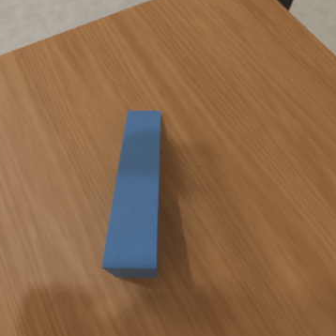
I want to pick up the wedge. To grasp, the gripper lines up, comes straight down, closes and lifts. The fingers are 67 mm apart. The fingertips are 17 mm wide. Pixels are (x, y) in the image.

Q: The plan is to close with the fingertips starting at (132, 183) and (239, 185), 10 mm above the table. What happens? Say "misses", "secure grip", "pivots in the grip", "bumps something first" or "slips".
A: bumps something first
